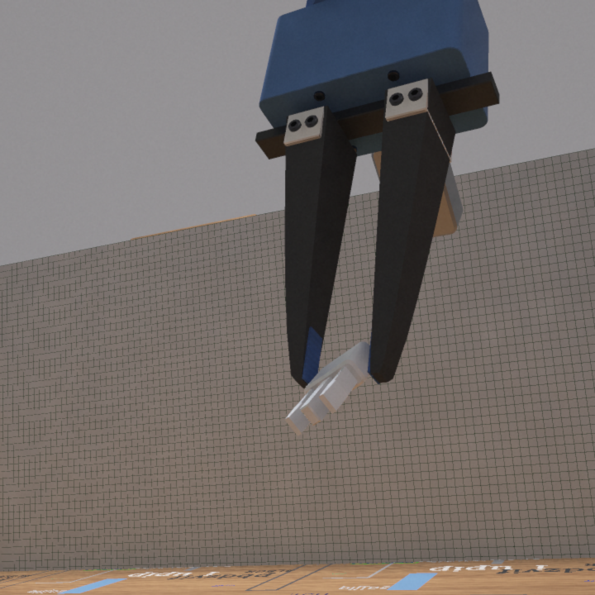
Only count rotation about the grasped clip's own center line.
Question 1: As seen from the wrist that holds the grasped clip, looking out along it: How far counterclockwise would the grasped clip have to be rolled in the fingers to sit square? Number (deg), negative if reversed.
+26
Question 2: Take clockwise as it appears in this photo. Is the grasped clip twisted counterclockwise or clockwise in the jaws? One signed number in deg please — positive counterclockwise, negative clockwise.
+26
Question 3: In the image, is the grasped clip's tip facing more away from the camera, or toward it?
toward
